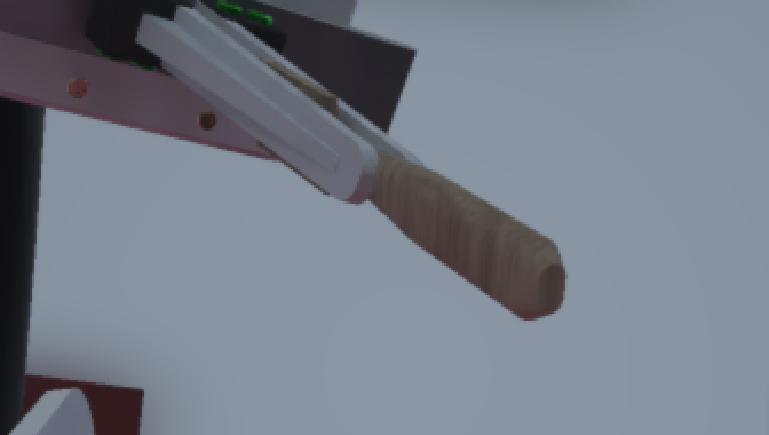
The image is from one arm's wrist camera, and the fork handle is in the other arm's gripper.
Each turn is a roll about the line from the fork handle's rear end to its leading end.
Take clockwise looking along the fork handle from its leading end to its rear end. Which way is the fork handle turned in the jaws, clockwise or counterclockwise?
counterclockwise

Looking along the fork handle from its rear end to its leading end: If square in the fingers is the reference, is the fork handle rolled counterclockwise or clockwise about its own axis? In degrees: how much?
19° clockwise

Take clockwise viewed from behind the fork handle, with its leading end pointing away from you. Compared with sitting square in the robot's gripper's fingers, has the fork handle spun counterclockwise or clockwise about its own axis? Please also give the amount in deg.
19° clockwise
